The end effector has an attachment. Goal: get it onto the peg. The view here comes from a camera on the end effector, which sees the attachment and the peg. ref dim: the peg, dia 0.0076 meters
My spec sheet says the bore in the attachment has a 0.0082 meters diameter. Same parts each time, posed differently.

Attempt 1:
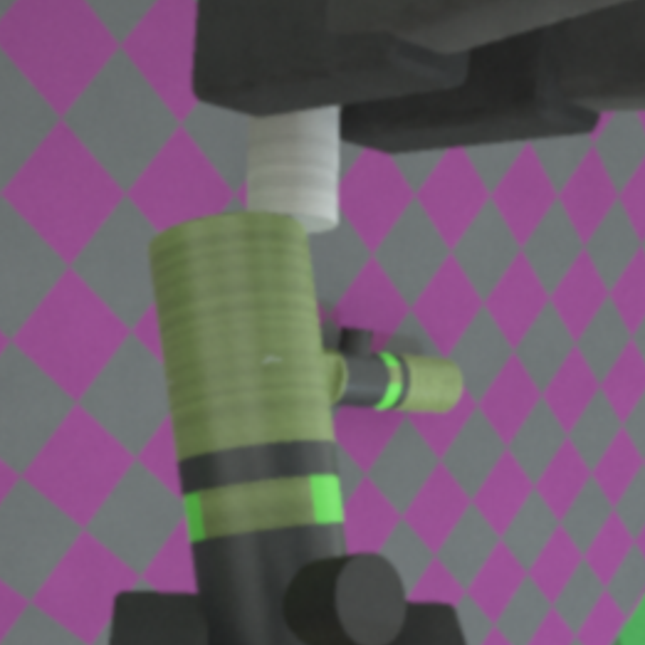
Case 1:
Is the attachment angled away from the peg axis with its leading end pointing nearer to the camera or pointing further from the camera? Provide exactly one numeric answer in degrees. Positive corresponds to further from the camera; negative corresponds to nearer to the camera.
5
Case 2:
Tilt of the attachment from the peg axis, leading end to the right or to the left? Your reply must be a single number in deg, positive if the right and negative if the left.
-9
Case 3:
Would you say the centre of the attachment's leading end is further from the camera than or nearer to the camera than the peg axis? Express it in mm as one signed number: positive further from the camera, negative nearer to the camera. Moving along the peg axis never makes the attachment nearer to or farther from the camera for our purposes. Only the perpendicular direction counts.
0.0
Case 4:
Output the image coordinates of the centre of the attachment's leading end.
(226,237)
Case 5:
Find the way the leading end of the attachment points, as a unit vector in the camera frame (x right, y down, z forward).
[-0.13, -0.99, -0.01]

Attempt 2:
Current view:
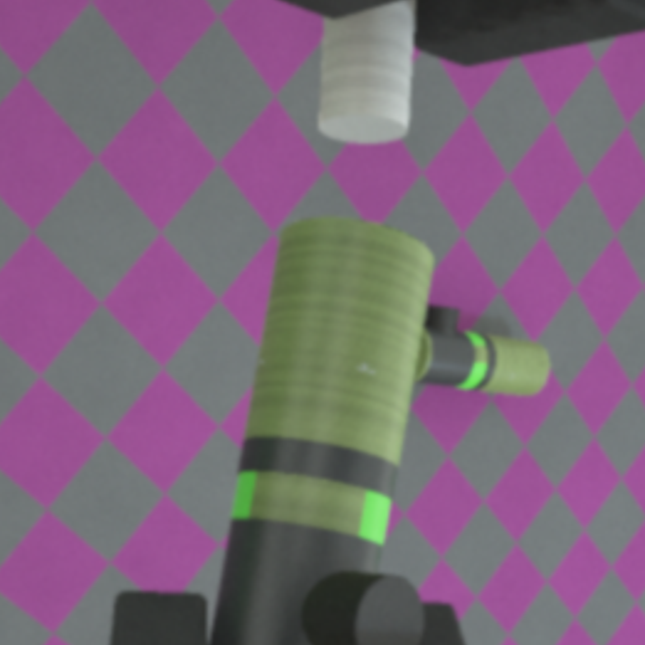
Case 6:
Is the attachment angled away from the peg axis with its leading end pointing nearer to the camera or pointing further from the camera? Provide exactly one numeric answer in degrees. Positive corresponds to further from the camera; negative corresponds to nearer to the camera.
8
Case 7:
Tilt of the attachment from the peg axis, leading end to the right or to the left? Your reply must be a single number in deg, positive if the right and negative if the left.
7
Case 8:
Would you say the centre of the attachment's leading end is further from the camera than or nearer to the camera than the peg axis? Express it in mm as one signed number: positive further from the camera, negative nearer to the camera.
0.0
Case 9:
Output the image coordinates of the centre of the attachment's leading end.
(357,247)
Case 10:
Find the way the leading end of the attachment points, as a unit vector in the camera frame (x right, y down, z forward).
[0.17, -0.98, 0.05]

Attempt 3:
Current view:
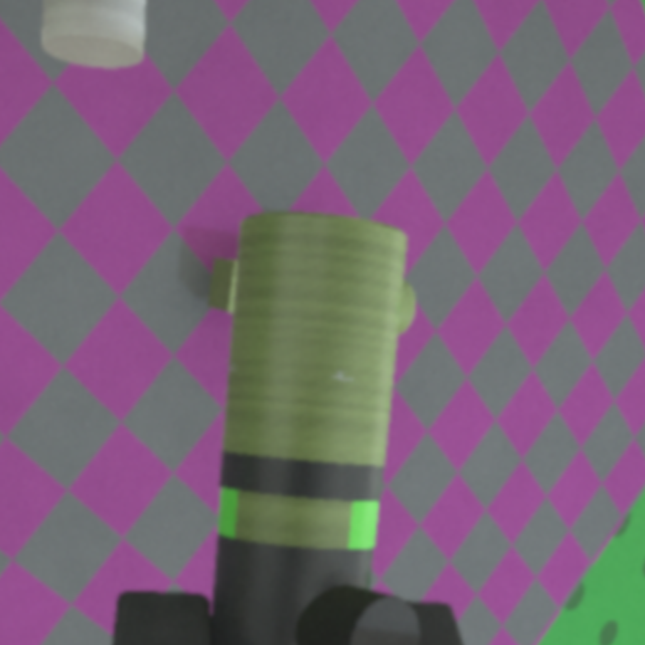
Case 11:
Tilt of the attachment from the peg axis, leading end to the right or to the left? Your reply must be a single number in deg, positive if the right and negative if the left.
2
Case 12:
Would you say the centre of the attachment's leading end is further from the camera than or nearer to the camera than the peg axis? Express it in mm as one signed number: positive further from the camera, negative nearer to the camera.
1.0
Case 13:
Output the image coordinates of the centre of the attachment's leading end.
(323,228)
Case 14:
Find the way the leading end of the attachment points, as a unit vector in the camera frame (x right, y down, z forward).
[0.09, -0.99, -0.14]

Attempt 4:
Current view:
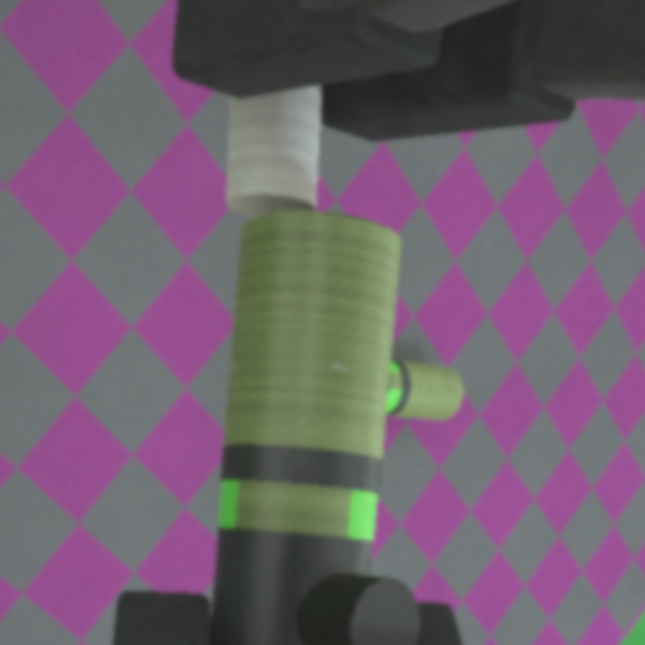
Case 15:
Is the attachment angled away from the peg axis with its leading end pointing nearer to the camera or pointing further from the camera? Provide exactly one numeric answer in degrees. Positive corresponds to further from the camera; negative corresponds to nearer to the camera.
3
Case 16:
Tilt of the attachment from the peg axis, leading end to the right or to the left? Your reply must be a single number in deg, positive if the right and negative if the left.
2
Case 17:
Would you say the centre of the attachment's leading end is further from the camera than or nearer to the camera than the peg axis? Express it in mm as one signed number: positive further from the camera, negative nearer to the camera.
-1.9
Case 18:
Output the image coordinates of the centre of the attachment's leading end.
(321,233)
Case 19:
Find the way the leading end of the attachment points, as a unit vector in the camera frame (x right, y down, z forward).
[0.09, -1.00, -0.04]
